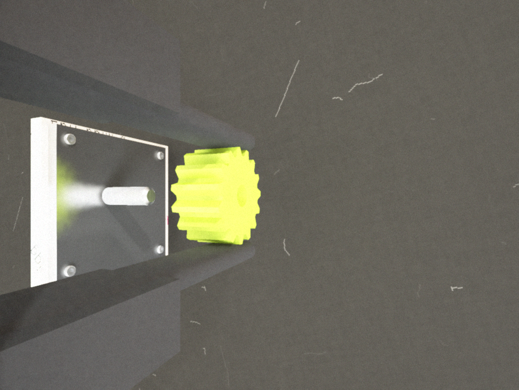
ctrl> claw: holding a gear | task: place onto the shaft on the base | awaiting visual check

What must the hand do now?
It's lined up and straight, so push it straight on.
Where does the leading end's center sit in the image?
(200,195)
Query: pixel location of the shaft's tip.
(151,195)
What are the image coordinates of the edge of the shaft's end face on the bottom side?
(151,202)
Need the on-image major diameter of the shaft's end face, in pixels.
12
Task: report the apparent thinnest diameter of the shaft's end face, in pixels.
9
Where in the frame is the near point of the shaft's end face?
(146,195)
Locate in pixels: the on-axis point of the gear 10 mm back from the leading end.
(221,195)
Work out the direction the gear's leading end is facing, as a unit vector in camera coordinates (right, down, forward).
[-0.92, 0.00, 0.38]
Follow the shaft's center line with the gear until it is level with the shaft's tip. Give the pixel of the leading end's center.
(151,195)
